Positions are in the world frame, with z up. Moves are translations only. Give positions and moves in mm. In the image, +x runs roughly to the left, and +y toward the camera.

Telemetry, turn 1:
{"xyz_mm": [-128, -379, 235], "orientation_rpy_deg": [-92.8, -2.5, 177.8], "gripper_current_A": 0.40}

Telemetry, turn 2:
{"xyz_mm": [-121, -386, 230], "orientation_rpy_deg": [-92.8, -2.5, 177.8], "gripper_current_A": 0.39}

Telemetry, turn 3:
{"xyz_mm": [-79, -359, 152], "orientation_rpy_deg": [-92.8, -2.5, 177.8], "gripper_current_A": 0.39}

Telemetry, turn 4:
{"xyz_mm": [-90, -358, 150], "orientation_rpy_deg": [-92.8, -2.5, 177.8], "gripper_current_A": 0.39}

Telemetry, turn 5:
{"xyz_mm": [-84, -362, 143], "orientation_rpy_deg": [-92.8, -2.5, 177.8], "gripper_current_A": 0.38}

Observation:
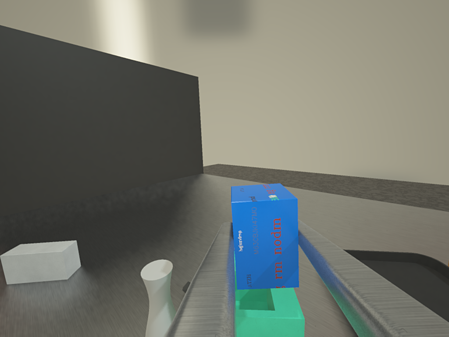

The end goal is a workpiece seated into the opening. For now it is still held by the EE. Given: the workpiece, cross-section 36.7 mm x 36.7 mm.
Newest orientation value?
[-92.8, -2.5, 177.8]

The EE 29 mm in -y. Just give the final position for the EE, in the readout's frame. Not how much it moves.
[-84, -391, 143]

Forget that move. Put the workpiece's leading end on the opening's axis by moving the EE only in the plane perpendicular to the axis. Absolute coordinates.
[-73, -374, 143]
